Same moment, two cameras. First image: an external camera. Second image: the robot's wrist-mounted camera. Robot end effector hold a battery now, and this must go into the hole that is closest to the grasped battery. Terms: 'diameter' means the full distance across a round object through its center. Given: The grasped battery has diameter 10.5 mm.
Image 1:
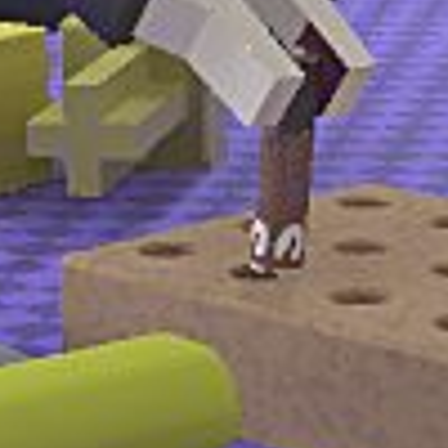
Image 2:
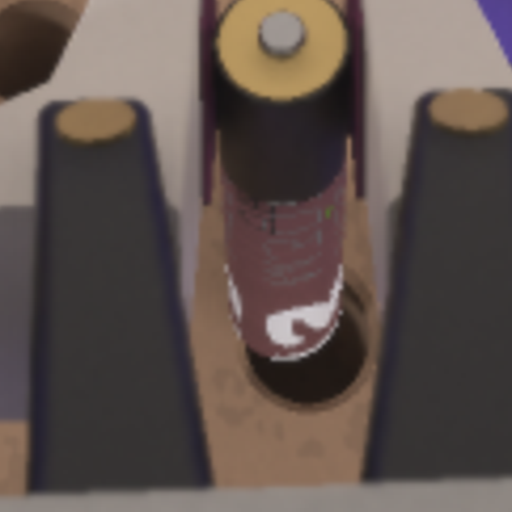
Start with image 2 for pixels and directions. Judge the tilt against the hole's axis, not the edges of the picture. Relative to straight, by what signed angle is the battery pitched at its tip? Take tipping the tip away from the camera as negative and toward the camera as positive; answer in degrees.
+5°

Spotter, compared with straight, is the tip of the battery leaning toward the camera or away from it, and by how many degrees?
Toward the camera, 5°

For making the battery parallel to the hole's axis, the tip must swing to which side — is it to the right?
no

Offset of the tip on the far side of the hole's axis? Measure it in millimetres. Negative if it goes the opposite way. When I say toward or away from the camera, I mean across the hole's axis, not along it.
1.8

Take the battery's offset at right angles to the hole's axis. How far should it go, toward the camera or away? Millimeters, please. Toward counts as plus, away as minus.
+1.8 mm

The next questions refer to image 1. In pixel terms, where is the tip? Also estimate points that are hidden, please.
(276, 268)

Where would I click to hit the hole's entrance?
(261, 271)

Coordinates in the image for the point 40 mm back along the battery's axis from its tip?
(293, 74)

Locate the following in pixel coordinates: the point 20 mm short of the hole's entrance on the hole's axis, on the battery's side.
(259, 174)

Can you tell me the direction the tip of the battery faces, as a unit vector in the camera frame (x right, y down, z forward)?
[-0.05, 0.95, 0.31]

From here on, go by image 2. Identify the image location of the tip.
(285, 302)

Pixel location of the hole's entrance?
(307, 330)

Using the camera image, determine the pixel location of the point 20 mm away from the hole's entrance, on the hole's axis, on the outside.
(320, 252)

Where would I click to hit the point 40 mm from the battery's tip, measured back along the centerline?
(282, 69)

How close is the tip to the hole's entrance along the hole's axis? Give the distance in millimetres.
0.7 mm

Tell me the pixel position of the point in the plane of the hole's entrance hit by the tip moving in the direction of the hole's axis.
(284, 304)

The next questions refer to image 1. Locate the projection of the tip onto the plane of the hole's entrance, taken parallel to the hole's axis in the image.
(276, 271)

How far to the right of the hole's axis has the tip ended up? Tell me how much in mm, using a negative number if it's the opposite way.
3.0
